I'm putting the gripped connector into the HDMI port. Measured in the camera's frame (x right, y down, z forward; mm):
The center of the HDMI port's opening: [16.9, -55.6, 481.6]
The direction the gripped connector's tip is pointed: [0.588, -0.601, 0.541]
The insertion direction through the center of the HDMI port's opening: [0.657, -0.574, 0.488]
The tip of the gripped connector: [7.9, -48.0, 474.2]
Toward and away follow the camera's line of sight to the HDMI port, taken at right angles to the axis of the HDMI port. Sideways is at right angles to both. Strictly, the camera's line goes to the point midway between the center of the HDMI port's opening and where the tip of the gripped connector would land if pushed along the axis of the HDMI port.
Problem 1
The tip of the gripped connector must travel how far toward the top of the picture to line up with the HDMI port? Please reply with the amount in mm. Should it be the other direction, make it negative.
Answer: -0.2

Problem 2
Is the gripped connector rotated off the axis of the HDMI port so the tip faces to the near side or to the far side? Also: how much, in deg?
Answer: 4 degrees to the far side

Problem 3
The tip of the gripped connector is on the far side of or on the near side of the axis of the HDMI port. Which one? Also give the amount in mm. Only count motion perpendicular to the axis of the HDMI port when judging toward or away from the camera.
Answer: 0.7 mm to the near side

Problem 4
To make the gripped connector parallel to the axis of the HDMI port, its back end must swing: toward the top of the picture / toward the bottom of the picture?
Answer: up
